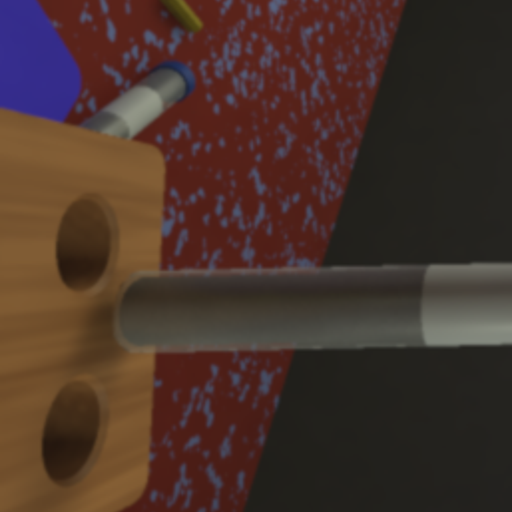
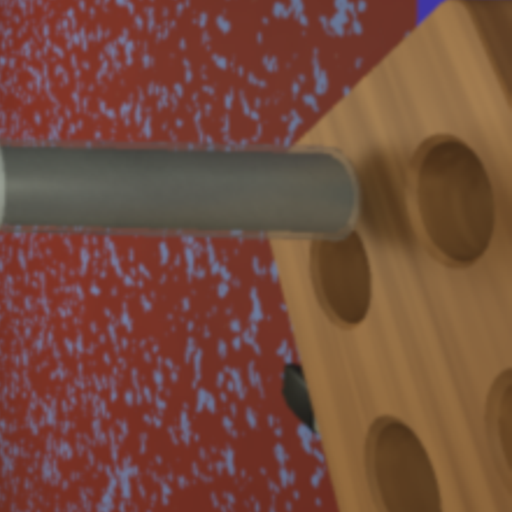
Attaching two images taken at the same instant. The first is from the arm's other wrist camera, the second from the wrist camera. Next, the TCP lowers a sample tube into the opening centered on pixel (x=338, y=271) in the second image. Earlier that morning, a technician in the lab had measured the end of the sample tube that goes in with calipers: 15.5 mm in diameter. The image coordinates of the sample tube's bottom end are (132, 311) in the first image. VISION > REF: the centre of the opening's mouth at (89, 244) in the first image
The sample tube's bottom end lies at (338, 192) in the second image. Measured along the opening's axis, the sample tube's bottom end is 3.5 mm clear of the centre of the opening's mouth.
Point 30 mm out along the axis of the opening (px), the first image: (255, 241)
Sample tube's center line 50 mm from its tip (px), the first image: (393, 306)
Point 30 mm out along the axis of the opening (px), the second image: (163, 267)
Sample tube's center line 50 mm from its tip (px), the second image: (37, 185)
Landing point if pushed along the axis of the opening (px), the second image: (359, 193)
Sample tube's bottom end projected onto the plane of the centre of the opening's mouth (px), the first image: (114, 312)
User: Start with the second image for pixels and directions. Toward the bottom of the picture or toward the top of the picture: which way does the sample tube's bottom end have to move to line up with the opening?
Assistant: Down
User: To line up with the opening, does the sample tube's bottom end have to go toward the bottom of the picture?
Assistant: Yes
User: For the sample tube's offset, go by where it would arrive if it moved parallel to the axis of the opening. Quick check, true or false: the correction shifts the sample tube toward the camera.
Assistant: False
